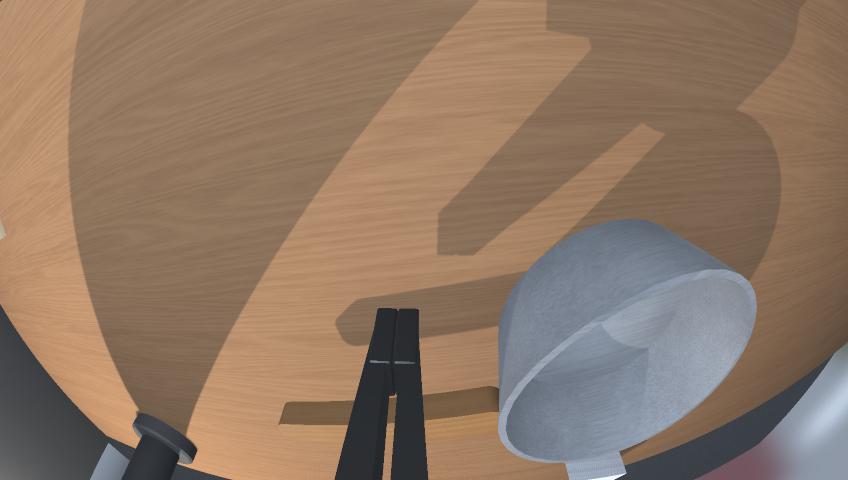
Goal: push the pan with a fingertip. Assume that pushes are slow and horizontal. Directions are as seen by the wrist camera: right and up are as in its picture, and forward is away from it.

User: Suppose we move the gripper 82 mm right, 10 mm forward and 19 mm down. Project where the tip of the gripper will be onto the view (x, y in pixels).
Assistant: (577, 353)

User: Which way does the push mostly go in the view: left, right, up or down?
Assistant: right

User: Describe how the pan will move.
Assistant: It slides along with almost no turn.
